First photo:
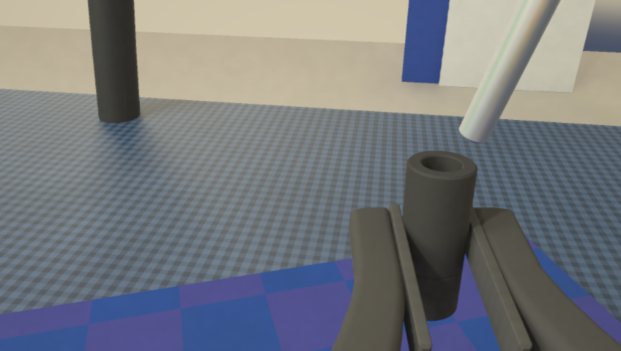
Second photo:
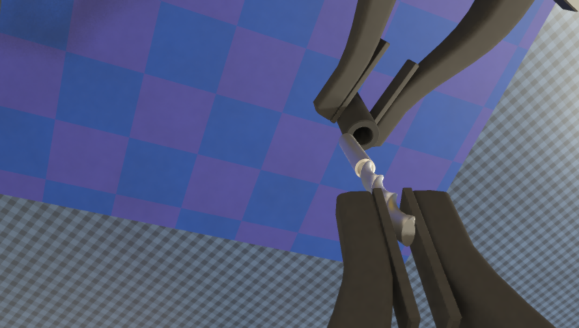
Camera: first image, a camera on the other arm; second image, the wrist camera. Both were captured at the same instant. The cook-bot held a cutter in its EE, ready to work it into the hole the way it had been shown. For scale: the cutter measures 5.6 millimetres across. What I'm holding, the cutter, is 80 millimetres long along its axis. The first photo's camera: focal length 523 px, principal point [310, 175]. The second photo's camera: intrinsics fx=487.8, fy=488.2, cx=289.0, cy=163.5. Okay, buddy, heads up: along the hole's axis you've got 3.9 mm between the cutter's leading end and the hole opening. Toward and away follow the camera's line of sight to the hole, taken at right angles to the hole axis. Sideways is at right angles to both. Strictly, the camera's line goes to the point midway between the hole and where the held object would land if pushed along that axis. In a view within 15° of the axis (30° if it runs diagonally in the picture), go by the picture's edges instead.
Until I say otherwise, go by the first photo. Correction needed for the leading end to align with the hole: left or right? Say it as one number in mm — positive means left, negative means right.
+5
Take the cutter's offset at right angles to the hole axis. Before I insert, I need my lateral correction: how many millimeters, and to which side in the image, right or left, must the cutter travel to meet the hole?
5 mm, left
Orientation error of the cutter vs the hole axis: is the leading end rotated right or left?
Left
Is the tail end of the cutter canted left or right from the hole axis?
Right
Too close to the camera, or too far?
Too far.
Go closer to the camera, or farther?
Closer.
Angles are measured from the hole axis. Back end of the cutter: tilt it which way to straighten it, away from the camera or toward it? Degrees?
Away from the camera, 6.8°
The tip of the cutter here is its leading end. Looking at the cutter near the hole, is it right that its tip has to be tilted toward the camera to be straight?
Yes
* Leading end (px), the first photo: [472, 136]
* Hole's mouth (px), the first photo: [442, 162]
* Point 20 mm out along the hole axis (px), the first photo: [455, 52]
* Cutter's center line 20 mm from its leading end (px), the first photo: [522, 35]
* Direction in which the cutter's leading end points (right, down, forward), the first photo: [-0.23, 0.78, 0.58]
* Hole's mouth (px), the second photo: [362, 136]
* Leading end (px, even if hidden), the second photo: [346, 140]
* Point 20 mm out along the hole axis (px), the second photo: [377, 166]
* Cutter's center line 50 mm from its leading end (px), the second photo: [375, 184]
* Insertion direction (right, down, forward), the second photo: [-0.12, -0.53, 0.84]
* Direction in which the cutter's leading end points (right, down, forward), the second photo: [-0.03, -0.26, 0.96]
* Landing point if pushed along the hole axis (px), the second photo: [344, 135]
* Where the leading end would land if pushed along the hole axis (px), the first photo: [469, 155]
